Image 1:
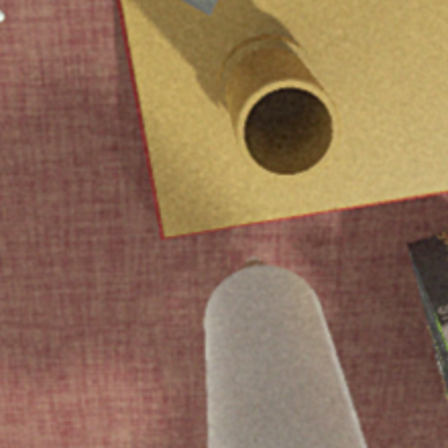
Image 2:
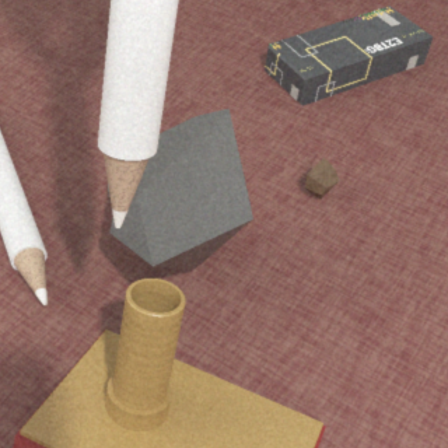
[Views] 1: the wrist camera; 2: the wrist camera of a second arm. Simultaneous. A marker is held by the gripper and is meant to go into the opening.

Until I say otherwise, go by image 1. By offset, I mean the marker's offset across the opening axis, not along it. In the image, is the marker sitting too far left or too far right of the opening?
Left

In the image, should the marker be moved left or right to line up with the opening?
Right

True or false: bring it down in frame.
False

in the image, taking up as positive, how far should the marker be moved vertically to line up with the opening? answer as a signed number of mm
+16 mm
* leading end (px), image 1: [252, 261]
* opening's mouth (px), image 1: [288, 131]
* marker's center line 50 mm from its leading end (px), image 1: [274, 385]
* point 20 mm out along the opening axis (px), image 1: [299, 154]
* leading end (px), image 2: [117, 226]
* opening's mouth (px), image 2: [155, 296]
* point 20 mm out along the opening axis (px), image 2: [164, 248]
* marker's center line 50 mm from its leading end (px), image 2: [136, 71]
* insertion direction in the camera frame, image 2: [-0.09, 0.81, 0.58]
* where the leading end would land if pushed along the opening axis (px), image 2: [107, 306]
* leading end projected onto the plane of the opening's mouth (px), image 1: [242, 210]
